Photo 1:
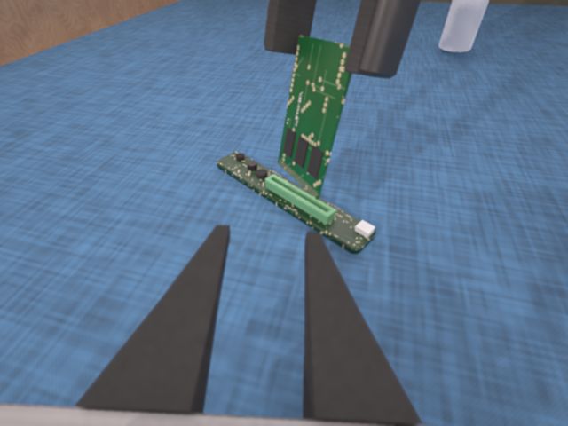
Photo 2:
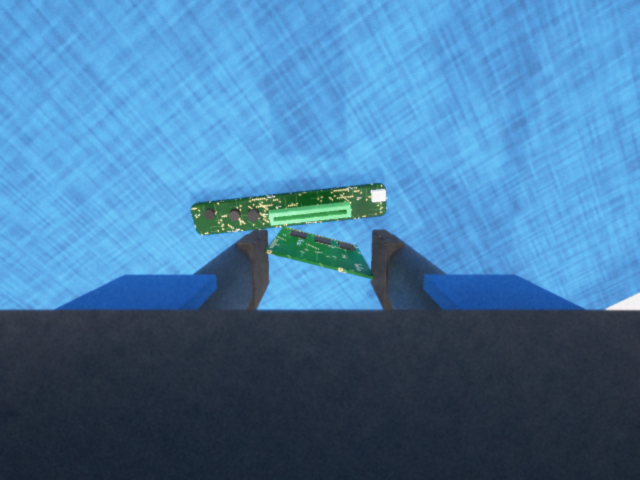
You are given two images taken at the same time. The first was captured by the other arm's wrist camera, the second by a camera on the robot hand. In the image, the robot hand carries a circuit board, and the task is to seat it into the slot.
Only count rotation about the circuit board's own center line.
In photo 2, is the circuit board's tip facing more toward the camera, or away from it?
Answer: away

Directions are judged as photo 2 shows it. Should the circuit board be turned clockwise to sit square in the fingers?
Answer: no
